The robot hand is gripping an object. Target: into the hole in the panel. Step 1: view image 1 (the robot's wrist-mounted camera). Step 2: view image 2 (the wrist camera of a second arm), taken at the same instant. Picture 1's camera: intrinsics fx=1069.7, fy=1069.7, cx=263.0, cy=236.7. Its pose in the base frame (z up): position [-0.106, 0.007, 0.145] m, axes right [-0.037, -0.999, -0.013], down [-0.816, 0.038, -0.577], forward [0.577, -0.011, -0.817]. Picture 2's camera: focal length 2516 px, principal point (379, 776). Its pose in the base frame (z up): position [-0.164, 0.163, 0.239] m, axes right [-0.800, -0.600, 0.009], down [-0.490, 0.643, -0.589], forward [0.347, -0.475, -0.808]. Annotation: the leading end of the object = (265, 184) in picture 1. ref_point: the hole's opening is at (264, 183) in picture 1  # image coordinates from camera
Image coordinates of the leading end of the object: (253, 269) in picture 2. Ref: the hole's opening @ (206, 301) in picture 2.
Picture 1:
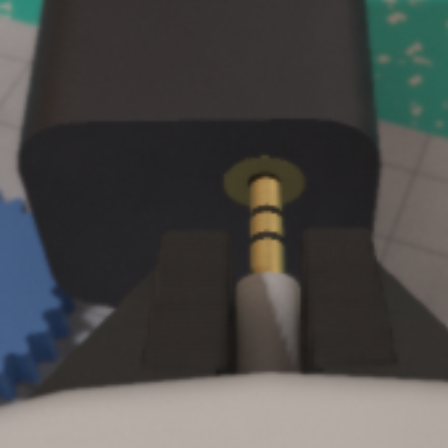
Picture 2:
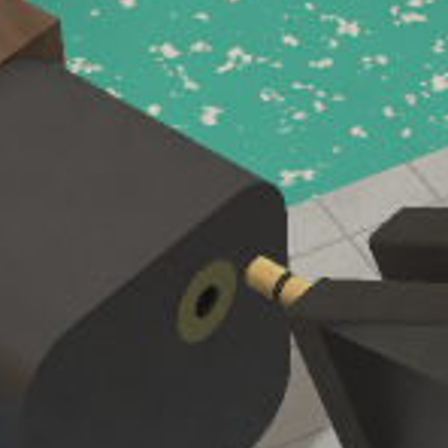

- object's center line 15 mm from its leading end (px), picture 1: (267, 297)
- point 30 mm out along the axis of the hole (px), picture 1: (266, 404)
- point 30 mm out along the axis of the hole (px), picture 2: (416, 424)
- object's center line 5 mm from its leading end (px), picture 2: (288, 289)
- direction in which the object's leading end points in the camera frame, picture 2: [-0.79, -0.51, 0.35]
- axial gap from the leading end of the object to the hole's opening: 7.0 mm
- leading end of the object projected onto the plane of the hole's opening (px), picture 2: (204, 241)
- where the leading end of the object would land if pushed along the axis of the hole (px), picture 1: (265, 137)
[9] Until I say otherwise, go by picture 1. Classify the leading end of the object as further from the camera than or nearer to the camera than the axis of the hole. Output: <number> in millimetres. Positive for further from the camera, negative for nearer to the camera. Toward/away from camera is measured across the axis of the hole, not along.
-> -8.6
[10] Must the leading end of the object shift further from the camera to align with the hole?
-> yes
